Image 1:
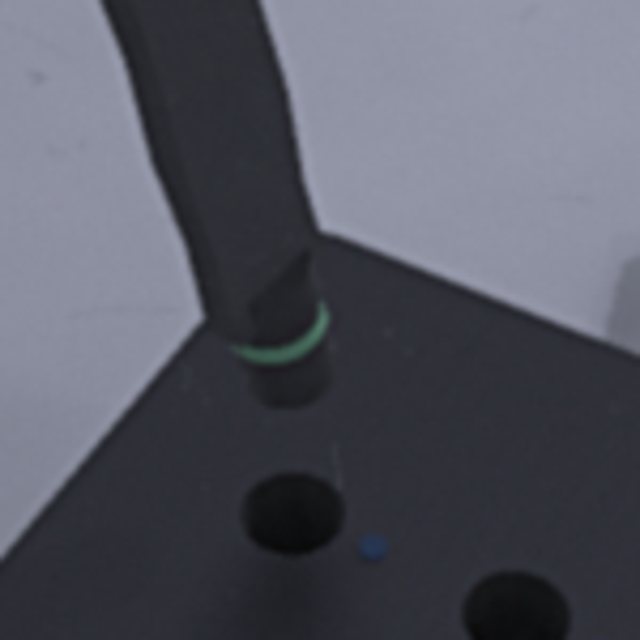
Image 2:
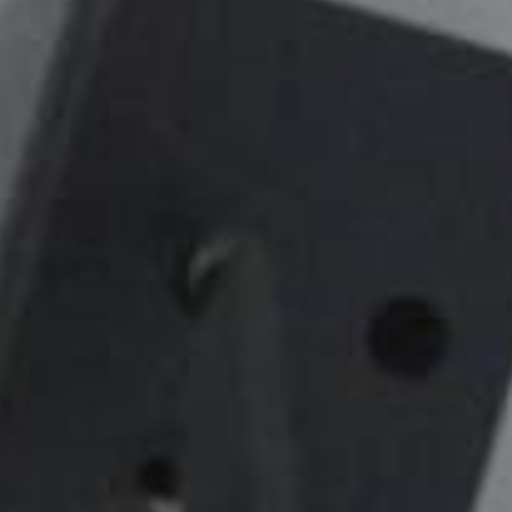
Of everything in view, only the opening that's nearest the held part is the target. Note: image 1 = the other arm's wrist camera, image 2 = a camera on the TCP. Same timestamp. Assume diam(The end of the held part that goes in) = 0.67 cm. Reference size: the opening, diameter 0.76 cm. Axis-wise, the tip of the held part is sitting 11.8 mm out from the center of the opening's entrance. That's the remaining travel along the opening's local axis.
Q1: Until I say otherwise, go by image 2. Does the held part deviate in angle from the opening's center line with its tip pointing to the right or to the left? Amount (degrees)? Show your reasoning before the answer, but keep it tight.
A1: Tip at (229, 270)
50 mm back along its center line: (235, 470)
If it were straight, that would be at (353, 400)
The difference has a component of 116.5 px to the left
At about 15.76 px/mm, that's 116.5 / 15.76 = 7.4 mm
Its tail end leans asin(7.4 / 50) = 9° that way, so its tip points to the right
Answer: 9° right
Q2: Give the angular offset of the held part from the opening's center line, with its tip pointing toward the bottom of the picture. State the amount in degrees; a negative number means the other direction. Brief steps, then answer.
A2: Tip at (229, 270)
50 mm back along its center line: (235, 470)
If it were straight, that would be at (353, 400)
The difference has a component of 70.9 px toward the bottom of the picture
At about 15.89 px/mm, that's 70.9 / 15.89 = 4.5 mm
Its tail end leans asin(4.5 / 50) = 5° that way, so its tip points toward the top of the picture
Answer: -5
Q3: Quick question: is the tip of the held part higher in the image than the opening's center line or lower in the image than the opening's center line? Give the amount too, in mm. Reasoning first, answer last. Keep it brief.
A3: Tip at (229, 270), opening at (216, 283)
Gap along the axis ≈ 11.8 mm
Pushed straight in, it lands at (208, 249)
Its miss has a component of 34.2 px toward the top of the picture
Scale that way ≈ 11.2 px/mm
Offset = 34.2 / 11.2 = 3.1 mm
Answer: 3.1 mm higher
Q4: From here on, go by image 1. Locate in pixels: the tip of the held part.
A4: (291, 373)
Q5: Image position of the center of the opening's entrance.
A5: (292, 512)
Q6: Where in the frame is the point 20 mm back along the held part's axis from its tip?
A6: (234, 176)
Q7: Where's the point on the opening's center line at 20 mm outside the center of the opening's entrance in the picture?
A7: (289, 327)
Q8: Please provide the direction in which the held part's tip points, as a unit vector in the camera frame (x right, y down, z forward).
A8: [0.13, 0.66, 0.74]
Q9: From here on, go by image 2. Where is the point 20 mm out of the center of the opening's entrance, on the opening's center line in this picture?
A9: (253, 325)
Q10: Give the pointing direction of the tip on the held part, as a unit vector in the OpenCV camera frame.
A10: [0.08, -0.10, 0.99]
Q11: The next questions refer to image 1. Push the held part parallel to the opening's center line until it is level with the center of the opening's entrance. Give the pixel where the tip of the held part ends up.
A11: (292, 478)
